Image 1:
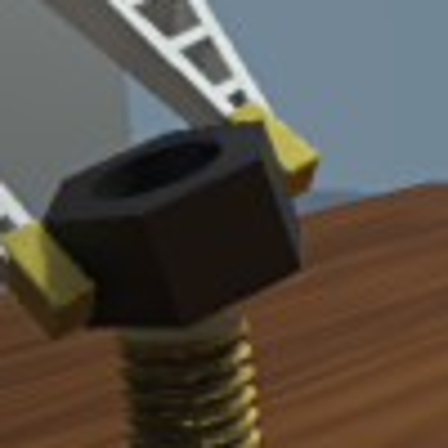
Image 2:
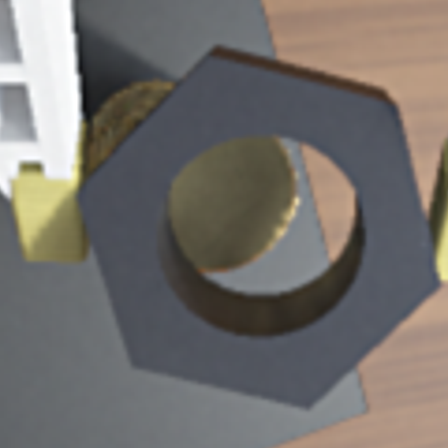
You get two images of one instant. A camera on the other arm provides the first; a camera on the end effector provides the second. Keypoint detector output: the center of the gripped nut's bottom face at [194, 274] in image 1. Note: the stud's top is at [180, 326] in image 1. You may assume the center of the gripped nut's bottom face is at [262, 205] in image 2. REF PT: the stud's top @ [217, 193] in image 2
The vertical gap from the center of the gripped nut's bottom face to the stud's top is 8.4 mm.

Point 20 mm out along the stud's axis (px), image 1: [167, 213]
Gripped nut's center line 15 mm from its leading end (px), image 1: [165, 197]
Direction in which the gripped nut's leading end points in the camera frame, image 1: [0.36, 0.92, 0.17]
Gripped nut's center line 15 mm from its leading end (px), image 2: [261, 228]
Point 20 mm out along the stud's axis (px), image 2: [256, 222]
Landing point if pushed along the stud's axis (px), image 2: [245, 193]
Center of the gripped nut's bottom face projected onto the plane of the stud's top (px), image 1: [199, 321]

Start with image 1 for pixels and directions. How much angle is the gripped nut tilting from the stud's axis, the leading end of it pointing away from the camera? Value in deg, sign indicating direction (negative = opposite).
10

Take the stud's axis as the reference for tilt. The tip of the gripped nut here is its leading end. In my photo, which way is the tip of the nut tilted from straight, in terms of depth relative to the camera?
Away from the camera

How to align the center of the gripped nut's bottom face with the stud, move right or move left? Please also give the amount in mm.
3 mm left

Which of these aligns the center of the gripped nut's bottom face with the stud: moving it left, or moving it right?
Left

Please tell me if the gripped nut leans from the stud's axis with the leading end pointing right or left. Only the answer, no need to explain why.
Right

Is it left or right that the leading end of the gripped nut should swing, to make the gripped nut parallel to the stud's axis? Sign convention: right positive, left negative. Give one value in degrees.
-13

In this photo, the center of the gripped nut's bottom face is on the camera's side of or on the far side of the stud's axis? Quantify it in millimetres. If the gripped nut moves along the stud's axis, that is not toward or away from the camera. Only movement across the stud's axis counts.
2 mm to the far side

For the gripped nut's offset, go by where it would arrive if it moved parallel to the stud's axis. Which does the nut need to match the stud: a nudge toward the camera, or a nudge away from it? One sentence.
It needs a nudge toward the camera.
